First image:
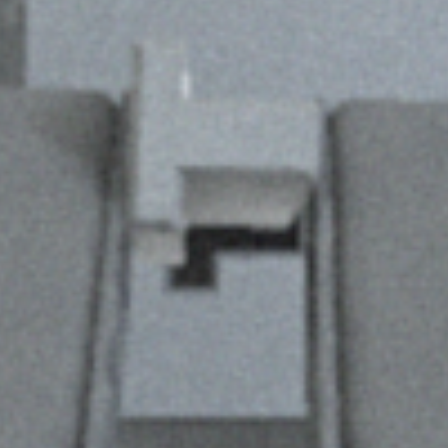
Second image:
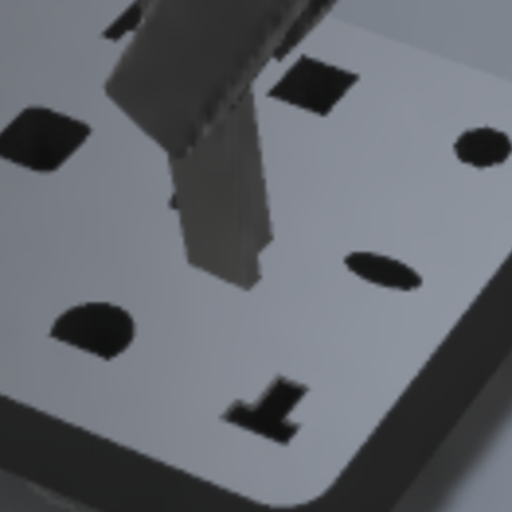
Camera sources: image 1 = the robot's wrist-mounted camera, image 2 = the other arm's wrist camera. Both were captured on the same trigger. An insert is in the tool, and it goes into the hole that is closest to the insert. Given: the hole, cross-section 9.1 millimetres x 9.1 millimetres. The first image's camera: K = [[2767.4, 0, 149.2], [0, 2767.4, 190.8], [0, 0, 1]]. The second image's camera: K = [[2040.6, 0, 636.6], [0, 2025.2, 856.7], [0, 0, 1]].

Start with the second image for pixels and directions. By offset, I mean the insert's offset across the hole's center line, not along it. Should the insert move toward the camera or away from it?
away

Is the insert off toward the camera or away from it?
toward

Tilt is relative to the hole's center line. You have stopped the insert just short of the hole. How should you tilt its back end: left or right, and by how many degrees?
Left, 2°

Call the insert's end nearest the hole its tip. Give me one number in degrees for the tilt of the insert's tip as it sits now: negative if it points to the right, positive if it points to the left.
+2°
